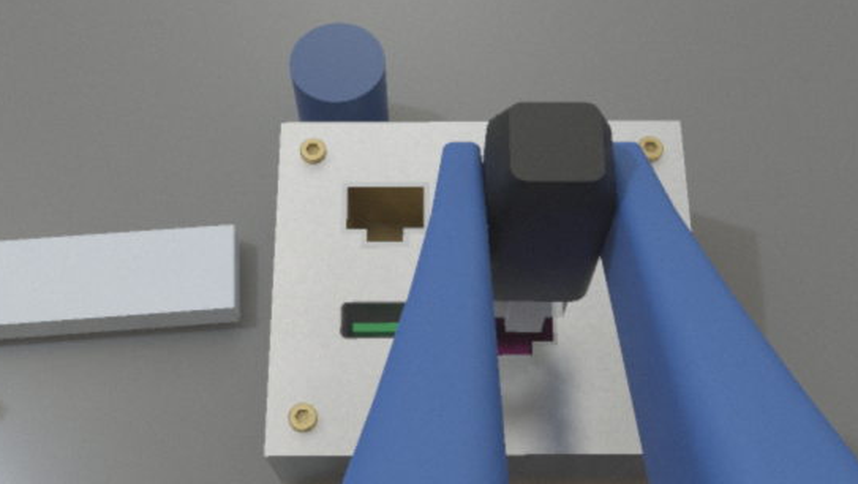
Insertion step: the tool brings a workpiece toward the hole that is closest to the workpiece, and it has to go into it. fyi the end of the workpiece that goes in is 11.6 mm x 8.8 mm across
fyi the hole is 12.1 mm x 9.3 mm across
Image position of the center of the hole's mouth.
(513, 319)
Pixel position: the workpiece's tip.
(521, 296)
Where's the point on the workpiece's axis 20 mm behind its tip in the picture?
(534, 238)
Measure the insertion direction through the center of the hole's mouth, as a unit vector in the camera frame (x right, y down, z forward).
[0.00, 0.40, 0.92]
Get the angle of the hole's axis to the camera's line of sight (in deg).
19
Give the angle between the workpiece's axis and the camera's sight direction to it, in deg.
22
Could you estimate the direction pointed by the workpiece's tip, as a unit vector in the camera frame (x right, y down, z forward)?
[-0.02, 0.44, 0.90]
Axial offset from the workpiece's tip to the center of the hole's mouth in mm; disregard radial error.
12.3 mm
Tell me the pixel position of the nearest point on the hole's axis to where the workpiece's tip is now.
(518, 292)
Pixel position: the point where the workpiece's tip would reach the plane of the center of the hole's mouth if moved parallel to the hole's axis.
(516, 323)
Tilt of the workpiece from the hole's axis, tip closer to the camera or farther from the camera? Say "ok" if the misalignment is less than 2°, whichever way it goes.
Closer
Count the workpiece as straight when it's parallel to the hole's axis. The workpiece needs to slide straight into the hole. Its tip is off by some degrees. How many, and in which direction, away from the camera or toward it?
3 degrees, toward the camera.
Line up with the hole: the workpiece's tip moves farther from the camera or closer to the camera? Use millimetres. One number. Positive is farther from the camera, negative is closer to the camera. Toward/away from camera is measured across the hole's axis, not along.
0.5
